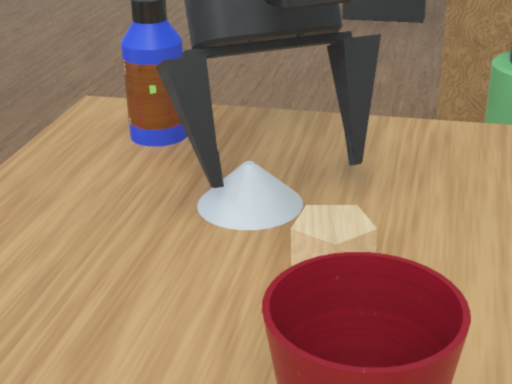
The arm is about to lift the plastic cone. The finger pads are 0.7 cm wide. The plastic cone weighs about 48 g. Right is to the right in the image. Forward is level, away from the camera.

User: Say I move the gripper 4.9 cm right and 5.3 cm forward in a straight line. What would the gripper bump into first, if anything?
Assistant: The plastic cone
